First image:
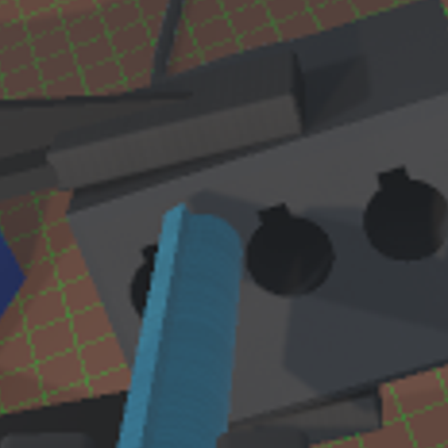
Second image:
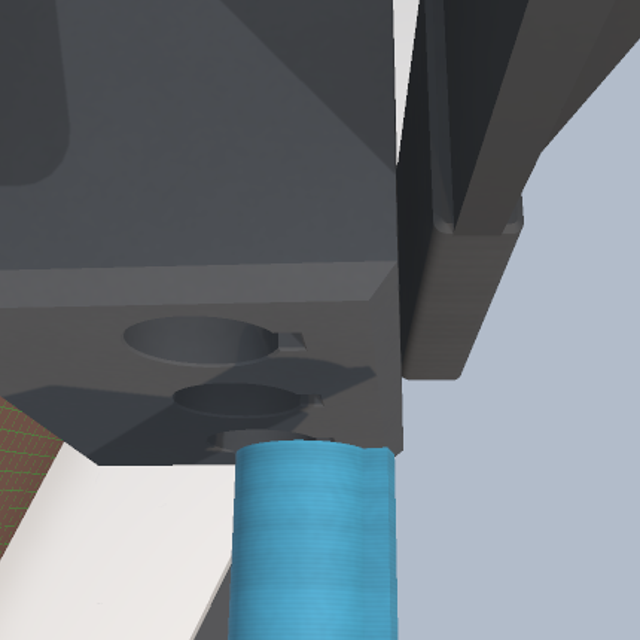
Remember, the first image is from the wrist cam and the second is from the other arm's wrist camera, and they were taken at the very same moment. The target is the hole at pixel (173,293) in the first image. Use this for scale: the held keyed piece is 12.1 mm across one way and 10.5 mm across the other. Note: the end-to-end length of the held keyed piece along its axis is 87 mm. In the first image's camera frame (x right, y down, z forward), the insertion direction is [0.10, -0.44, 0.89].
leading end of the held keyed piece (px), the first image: [201, 251]
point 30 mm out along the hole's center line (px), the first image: [156, 391]
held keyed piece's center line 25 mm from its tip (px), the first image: [190, 330]
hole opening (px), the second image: [202, 343]
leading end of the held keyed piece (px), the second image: [303, 455]
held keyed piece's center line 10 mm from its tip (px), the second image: [301, 590]
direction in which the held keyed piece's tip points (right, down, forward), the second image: [0.01, -0.92, 0.39]
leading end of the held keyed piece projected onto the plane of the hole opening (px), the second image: [305, 369]
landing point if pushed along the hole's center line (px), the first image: [204, 232]
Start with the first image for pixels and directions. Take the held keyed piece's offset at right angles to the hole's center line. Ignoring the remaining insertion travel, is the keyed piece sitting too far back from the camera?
No.
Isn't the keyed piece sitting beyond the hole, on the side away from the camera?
No
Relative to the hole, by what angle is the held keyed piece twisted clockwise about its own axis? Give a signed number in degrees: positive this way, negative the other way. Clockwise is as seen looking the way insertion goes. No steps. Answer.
-10
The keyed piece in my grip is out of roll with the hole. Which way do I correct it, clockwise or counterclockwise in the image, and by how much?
Clockwise, by 10°.
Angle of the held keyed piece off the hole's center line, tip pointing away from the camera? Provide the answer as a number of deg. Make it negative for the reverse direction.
0
